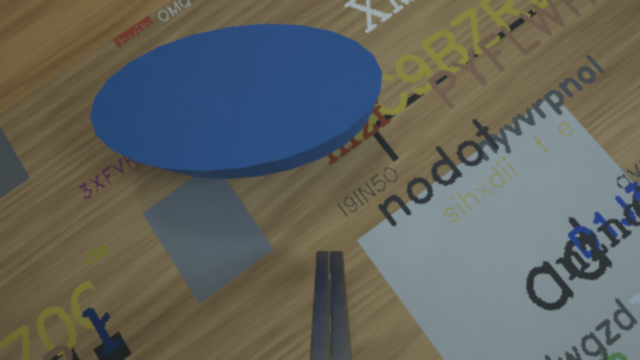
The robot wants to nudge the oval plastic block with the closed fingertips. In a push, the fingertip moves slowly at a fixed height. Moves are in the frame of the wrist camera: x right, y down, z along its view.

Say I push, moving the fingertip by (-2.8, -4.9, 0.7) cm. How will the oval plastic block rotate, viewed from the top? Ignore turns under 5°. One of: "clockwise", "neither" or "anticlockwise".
neither
